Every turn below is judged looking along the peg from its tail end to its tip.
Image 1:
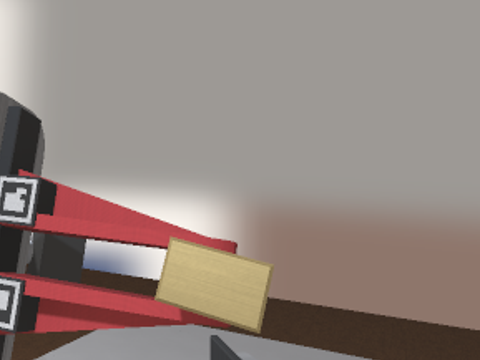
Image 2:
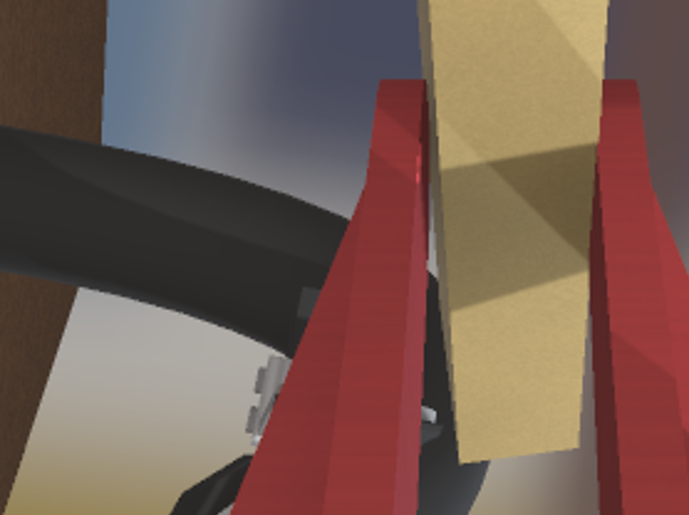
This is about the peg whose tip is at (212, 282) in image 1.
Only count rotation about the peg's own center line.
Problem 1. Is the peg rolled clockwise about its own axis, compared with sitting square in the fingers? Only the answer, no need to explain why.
no
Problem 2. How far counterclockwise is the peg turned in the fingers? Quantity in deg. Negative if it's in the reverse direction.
8
